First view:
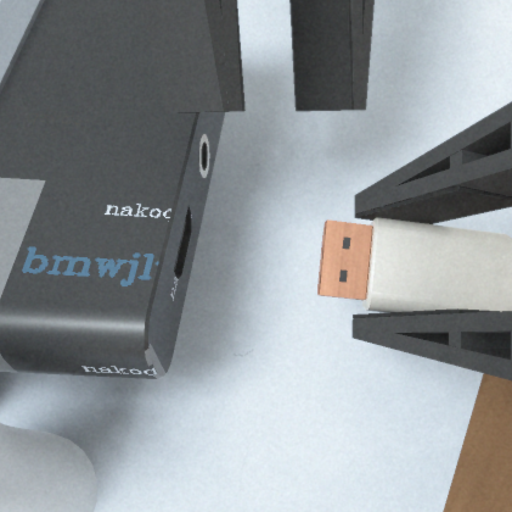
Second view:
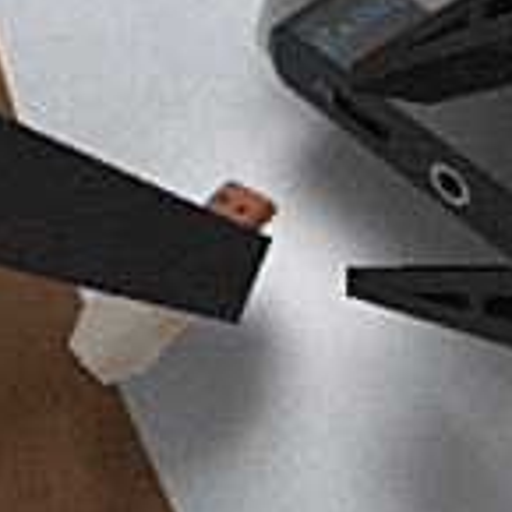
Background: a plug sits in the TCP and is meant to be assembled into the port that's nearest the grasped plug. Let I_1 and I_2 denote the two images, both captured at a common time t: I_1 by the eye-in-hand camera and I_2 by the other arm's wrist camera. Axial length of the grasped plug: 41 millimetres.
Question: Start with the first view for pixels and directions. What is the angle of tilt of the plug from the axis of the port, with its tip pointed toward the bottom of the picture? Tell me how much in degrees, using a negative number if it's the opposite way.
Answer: -3
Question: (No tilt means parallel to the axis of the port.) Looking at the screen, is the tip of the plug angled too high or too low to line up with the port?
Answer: Too high
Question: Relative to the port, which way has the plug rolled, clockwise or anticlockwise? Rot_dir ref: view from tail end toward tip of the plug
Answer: Anticlockwise
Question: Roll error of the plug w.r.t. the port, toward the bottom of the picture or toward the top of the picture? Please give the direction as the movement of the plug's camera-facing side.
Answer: Down
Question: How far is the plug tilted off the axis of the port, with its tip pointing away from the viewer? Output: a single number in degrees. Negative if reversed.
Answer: -8
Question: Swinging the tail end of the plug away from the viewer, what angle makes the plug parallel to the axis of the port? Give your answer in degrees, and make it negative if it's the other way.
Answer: -8
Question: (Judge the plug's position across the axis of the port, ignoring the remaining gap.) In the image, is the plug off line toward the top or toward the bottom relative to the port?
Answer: Toward the bottom
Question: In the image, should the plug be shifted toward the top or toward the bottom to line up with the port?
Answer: Toward the top
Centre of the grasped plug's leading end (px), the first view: (321, 258)
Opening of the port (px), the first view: (184, 244)
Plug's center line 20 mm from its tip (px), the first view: (424, 270)
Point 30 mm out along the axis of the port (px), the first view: (346, 254)
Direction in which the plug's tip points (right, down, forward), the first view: [-0.98, -0.10, -0.18]
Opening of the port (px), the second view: (359, 116)
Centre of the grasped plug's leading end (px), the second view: (256, 197)
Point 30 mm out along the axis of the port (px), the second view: (238, 212)
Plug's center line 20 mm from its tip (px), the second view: (174, 276)
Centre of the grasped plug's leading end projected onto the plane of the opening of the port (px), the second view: (357, 117)
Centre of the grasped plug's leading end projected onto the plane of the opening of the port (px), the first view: (184, 250)
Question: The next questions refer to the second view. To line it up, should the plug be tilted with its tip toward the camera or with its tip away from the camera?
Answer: Tilt it 6° with its tip away from the camera.
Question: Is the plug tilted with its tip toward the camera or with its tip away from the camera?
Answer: It's tilted 6° with its tip toward the camera.
